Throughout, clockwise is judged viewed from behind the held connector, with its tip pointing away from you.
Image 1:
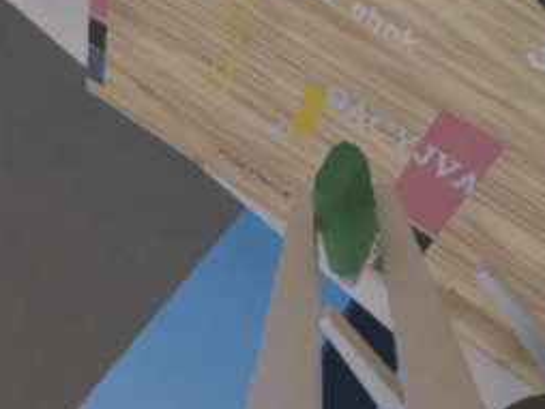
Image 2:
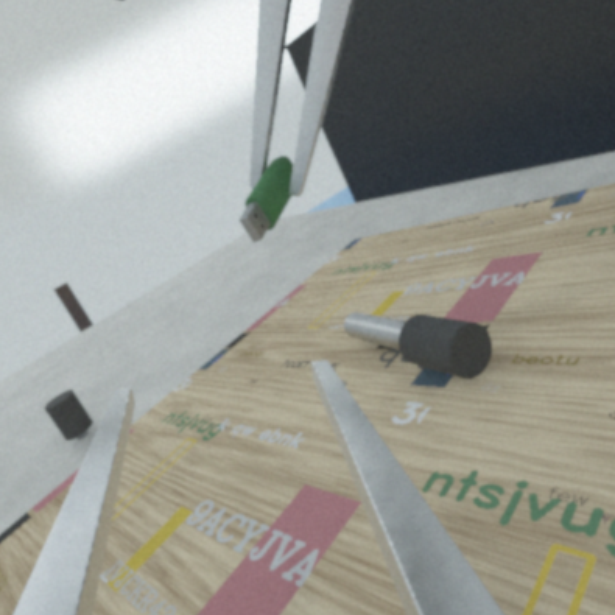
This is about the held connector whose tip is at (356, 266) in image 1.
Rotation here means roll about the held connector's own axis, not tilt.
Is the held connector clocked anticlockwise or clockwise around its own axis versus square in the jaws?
Clockwise

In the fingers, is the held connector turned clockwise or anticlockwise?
Clockwise
